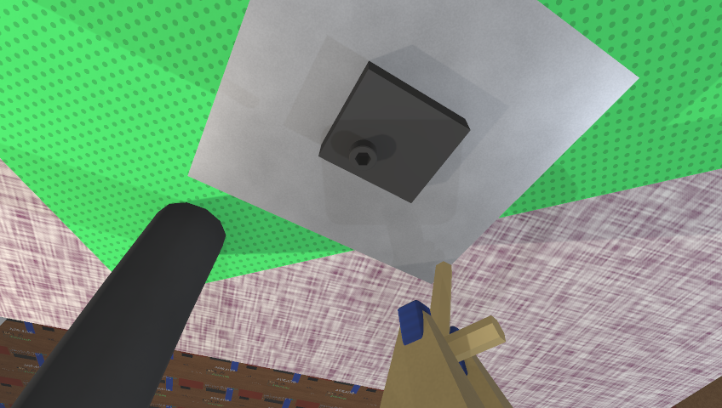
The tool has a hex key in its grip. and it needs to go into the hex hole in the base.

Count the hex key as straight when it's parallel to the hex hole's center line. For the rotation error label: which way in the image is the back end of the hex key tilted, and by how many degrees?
Left, 10°
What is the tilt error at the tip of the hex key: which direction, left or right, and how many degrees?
Right, 10°
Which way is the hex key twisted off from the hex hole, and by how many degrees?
Clockwise, 20°
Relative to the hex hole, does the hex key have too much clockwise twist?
Yes.
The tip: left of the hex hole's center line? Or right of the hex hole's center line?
right
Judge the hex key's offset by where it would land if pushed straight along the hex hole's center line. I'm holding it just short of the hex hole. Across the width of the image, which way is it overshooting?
To the right.
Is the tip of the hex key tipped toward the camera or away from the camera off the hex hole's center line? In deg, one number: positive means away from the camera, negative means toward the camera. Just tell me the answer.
20
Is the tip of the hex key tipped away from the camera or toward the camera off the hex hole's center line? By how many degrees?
away, 20°
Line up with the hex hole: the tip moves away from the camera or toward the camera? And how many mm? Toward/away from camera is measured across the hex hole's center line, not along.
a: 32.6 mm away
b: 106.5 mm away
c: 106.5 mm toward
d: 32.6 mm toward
d
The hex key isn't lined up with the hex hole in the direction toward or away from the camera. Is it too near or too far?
Too far
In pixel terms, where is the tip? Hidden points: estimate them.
(444, 268)
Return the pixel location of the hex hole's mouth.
(362, 158)
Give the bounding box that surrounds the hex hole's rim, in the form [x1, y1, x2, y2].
[355, 152, 370, 165]
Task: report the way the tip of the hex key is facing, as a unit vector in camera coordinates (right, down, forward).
[0.24, -0.29, 0.93]
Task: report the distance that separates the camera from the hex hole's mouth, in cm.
17.3 cm
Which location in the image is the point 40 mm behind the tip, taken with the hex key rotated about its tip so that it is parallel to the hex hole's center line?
(462, 357)
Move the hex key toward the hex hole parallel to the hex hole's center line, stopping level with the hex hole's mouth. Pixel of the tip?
(431, 209)
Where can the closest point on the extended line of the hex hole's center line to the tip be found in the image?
(360, 212)
